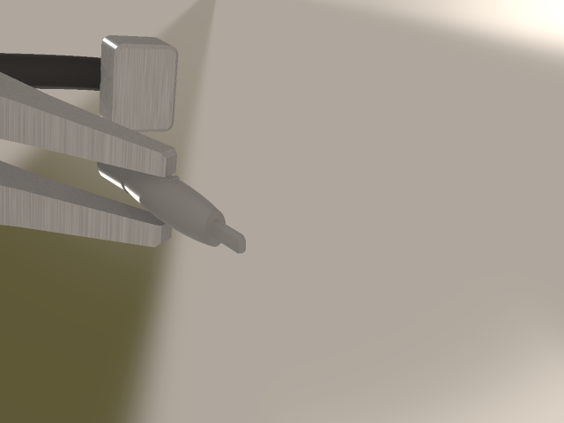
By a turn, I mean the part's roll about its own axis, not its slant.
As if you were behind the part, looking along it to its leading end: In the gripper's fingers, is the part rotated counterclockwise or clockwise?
clockwise

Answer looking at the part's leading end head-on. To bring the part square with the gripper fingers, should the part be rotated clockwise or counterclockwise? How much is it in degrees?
clockwise, 10°

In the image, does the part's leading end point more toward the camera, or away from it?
toward

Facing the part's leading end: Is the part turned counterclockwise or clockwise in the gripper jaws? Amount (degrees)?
counterclockwise, 10°
